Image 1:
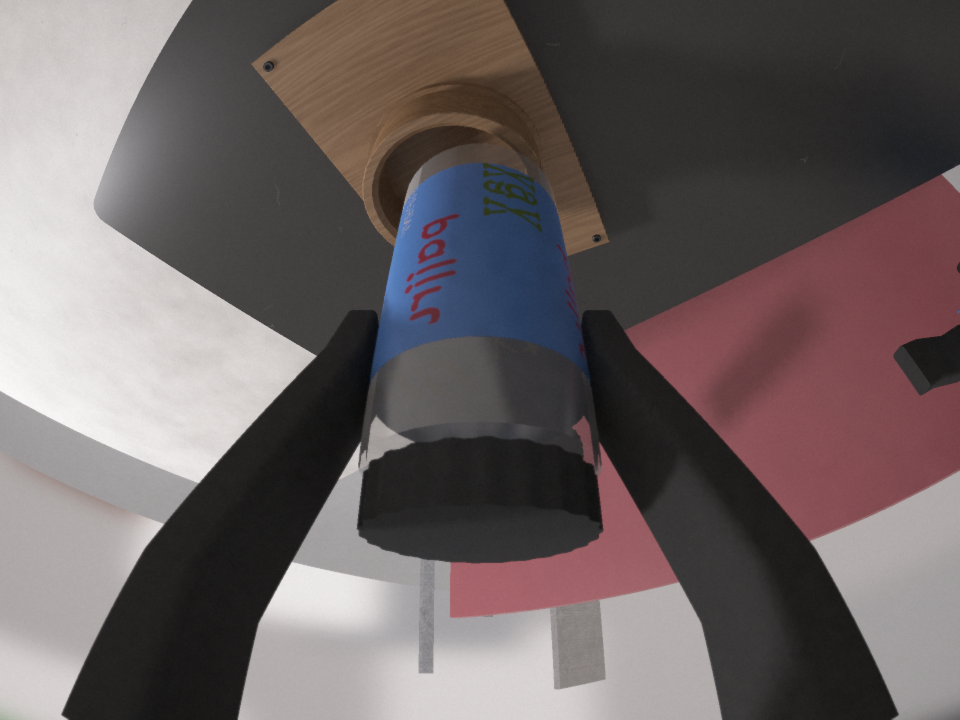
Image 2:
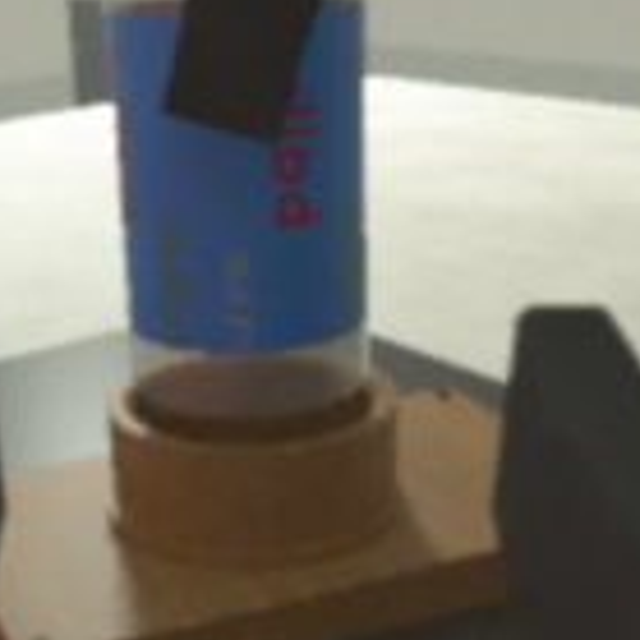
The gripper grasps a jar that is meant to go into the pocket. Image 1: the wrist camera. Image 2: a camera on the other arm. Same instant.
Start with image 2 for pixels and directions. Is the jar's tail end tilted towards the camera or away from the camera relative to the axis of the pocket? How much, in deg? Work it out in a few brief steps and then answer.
If it were straight, the jar would be seen about 70° from end-on
It's seen about 71° from end-on
Its tail end leans 71 - 70 = 1° away from the camera, so its leading end points towards the camera
So: 1 degree away

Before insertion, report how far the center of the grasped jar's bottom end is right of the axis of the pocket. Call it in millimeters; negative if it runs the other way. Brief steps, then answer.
Leading end at (250,381), pocket at (252,394)
Gap along the axis ≈ 6.7 mm
Pushed straight in, it lands at (251,409)
Its miss has a component of 1.6 px left
Scale that way ≈ 4.33 px/mm
Offset = 1.6 / 4.33 = 0.4 mm
So: -0.4

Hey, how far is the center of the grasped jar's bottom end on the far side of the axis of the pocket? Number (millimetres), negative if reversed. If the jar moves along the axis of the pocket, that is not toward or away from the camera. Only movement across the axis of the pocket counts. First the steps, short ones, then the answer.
Image 2: leading end at (250,381), pocket at (252,394)
Image 1: leading end at (479,206), pocket at (453,197)
Let g be the gap along the axis, d the offset away from image 2's camera, and s the offset to the right in image 2
s ≈ -0.4 mm
In image 2 it looks 2.9 mm out along the axis: 0.93 g + 0.36 d = 2.9
In image 1 it looks 9.4 mm across the axis (right is positive): -0.99 d - 0.13 s = 9.4
Solving: g = 6.8 mm, d = -9.4 mm
So: -9.4
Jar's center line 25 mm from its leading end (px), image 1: (479,250)
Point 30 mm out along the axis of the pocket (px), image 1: (451,247)
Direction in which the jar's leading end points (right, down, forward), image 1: [0.00, -0.81, 0.59]
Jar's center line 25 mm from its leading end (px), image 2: (246,273)
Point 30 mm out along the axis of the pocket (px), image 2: (248,270)
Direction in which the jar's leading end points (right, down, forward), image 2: [0.04, 0.92, 0.39]
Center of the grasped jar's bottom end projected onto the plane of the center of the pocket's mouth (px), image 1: (479,196)
